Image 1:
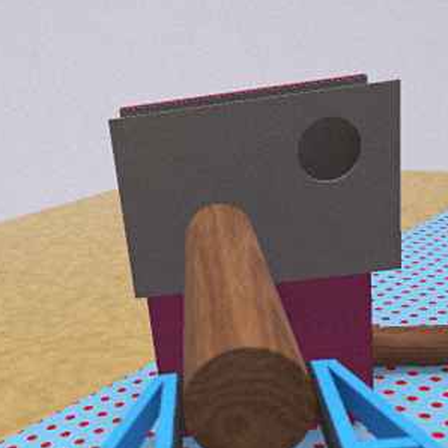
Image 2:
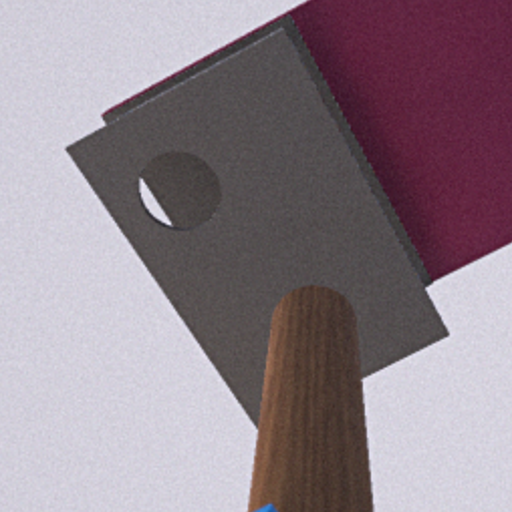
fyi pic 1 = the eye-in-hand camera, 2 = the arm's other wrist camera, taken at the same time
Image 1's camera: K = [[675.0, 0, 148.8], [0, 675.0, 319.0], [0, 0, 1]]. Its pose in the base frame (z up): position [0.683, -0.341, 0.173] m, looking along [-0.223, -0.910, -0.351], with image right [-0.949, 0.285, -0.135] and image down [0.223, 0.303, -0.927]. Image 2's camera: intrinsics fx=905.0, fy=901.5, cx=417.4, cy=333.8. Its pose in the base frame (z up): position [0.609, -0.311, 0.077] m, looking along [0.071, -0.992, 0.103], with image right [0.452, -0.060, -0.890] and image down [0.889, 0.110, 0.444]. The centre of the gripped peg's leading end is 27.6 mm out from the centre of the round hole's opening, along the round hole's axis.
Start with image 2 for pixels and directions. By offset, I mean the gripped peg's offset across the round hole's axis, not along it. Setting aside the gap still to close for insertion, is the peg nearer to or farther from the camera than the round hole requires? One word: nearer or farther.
farther
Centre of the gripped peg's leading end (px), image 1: (219, 237)
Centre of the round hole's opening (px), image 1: (329, 149)
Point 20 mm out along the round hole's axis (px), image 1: (342, 158)
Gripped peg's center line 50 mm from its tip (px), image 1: (228, 290)
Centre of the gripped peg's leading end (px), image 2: (314, 324)
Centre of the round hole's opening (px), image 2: (179, 191)
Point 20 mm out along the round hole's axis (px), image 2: (167, 213)
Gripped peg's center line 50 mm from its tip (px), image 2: (312, 425)
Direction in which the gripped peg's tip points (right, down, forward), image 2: [-0.10, -0.40, 0.91]
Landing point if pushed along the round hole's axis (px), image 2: (315, 284)
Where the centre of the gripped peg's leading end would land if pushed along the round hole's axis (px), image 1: (215, 217)

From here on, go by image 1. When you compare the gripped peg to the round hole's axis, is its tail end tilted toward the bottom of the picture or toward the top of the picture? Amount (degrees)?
0°
